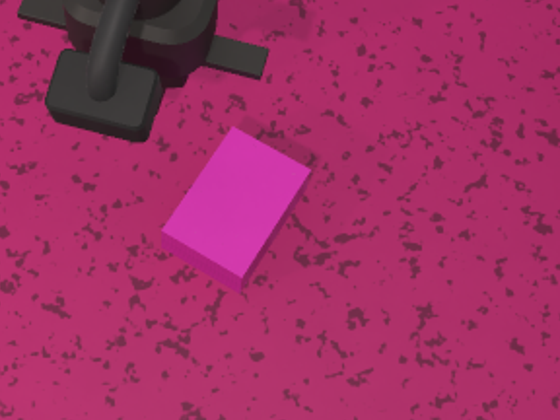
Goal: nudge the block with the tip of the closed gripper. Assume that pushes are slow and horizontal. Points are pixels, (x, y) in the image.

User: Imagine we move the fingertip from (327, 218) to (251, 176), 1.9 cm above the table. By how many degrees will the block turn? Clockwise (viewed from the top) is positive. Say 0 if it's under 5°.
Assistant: -38
